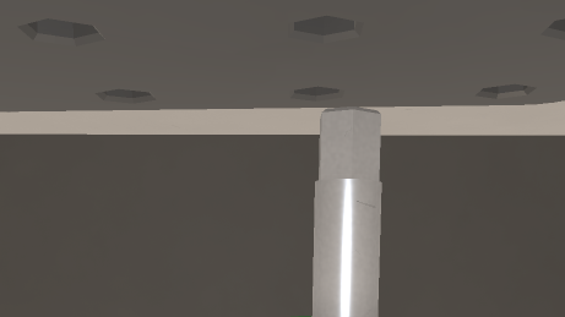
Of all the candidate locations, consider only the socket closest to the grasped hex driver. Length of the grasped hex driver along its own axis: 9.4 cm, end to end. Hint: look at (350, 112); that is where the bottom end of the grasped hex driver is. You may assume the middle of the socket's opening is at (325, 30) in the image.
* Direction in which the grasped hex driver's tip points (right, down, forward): [0.02, -1.00, -0.08]
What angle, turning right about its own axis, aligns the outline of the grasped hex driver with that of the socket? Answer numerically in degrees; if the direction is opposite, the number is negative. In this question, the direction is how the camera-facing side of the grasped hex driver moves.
-1
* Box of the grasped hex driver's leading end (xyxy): [324, 106, 376, 118]
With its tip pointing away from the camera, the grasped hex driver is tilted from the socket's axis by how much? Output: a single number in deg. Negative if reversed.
0
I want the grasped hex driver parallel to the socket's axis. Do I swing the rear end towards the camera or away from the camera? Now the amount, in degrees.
0 degrees
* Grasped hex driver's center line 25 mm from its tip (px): (345, 285)
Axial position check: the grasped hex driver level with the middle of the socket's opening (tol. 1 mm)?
No
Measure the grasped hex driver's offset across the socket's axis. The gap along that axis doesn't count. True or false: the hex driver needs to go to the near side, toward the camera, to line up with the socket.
True
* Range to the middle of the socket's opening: 10.8 cm
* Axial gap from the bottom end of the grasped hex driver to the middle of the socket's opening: 11.1 mm
